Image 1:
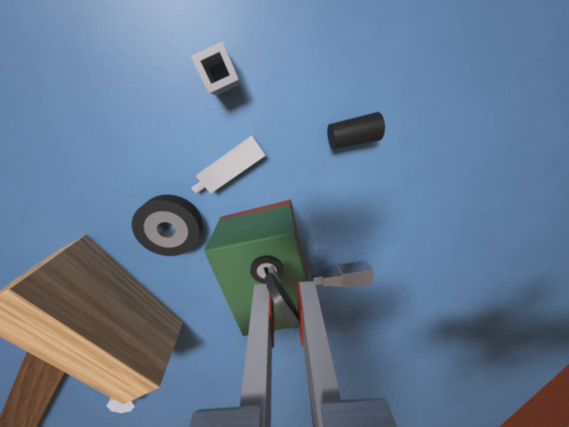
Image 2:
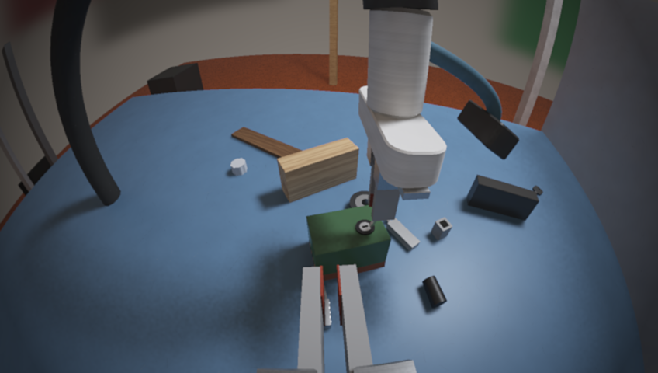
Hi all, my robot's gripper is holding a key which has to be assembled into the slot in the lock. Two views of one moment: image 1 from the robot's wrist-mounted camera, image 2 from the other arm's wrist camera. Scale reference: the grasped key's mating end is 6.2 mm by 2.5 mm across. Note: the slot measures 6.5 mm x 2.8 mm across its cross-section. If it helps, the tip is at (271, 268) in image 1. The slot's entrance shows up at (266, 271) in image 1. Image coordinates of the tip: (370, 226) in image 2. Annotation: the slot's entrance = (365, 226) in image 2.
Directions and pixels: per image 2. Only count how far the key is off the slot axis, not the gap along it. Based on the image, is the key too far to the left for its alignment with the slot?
No

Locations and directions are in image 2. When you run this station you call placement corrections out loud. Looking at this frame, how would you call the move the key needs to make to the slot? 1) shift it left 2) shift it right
1

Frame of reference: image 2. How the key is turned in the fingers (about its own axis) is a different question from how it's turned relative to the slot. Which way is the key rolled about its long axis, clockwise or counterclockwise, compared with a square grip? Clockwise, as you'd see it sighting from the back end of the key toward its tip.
counterclockwise

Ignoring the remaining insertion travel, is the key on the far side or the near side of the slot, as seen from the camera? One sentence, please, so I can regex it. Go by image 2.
It is on the near side.

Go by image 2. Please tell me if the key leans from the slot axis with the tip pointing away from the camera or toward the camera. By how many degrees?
away, 6°

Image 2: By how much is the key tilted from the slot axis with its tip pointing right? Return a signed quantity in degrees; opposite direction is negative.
-18

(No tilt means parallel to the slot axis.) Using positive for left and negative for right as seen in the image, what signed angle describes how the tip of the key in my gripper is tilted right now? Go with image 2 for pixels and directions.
18°

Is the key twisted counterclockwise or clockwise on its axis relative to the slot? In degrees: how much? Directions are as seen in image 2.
Can't tell exactly from this view: probably between 10° counterclockwise and 40° counterclockwise. I'd look again from closer, or from another side.
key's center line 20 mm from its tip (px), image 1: (277, 284)
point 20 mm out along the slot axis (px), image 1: (265, 295)
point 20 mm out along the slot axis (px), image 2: (366, 213)
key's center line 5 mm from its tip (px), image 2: (372, 223)
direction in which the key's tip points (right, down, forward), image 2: [-0.26, 0.63, 0.73]
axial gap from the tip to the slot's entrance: 3 mm
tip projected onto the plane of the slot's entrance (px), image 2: (369, 228)
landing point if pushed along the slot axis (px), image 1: (271, 265)
